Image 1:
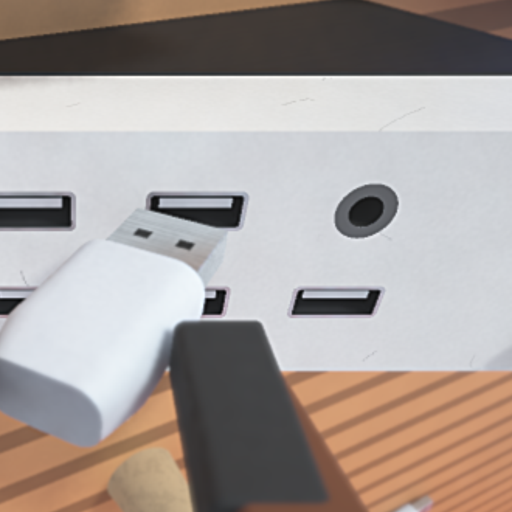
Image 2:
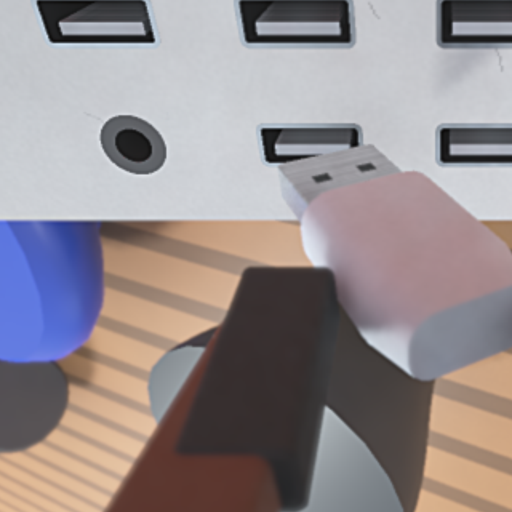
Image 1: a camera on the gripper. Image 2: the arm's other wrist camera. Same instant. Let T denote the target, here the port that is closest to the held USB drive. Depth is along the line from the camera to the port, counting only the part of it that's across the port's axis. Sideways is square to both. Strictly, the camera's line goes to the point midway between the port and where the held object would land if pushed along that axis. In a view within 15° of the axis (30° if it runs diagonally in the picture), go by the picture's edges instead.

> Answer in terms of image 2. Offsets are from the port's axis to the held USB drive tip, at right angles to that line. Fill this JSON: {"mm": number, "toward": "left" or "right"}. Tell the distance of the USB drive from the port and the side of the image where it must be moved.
{"mm": 2.8, "toward": "left"}

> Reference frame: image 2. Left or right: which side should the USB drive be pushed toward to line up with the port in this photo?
left

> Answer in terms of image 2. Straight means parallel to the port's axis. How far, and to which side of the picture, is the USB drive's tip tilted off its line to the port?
26.9° to the left
